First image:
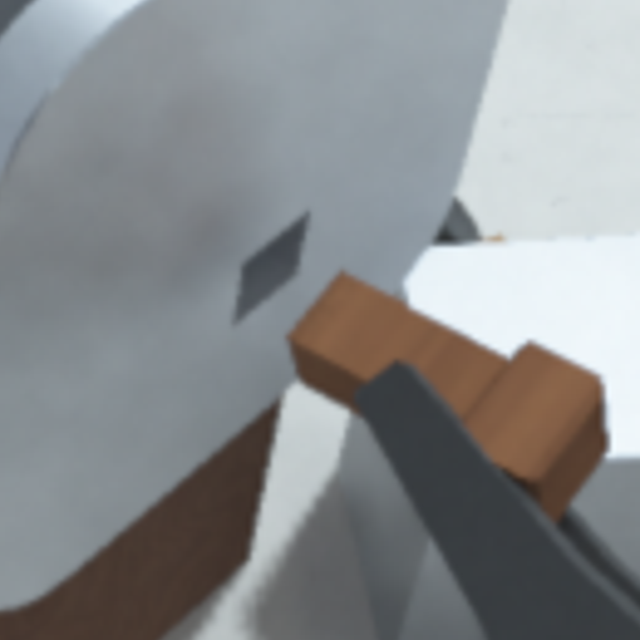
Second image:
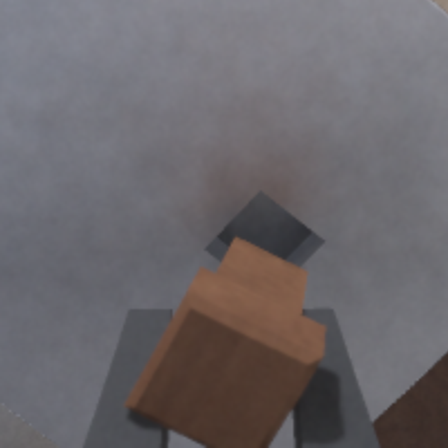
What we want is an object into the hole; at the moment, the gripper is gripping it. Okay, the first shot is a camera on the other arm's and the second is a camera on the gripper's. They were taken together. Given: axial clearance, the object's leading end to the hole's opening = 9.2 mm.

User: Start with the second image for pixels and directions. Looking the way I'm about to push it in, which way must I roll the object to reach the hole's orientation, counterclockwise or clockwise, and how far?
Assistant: Clockwise, 15°.

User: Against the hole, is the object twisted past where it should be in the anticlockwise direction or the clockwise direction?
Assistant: anticlockwise

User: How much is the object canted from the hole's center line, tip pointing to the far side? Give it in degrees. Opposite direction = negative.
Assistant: 8

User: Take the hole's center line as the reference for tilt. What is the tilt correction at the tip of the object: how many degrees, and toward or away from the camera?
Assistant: 8° toward the camera

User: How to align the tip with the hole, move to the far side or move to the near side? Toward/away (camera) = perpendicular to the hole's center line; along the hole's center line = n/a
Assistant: Near side

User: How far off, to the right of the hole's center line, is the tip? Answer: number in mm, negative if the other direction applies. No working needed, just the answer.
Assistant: -1.3

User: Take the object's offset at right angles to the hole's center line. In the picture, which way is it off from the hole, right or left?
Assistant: left

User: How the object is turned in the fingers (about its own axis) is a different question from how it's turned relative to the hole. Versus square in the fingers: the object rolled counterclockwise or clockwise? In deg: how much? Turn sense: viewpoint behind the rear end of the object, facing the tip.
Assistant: Clockwise, 27°

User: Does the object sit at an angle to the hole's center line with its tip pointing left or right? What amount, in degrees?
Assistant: Right, 5°

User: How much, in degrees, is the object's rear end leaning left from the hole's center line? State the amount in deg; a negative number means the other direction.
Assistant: 5

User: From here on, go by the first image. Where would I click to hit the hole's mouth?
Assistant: (271, 268)

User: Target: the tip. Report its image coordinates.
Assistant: (319, 327)

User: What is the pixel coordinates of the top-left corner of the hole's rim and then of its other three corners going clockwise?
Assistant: (243, 262), (310, 208), (297, 274), (231, 327)

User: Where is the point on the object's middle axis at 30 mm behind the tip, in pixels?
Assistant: (554, 453)

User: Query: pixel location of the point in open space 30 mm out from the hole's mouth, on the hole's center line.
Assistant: (483, 424)

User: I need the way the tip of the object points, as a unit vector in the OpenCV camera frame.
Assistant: [-0.73, -0.44, 0.53]

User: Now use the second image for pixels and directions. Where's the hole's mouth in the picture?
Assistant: (264, 245)

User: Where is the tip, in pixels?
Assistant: (253, 287)

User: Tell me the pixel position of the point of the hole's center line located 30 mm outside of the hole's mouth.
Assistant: (264, 353)

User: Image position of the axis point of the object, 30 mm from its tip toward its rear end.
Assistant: (223, 377)

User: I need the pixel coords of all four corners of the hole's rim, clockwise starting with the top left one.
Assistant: (260, 190), (325, 241), (268, 298), (203, 249)

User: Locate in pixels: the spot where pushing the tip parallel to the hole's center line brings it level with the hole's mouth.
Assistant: (254, 258)

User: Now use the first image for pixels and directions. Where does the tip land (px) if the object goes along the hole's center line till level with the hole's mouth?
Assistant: (257, 281)

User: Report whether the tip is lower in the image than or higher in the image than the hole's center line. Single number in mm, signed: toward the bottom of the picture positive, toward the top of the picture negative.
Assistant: 2.0
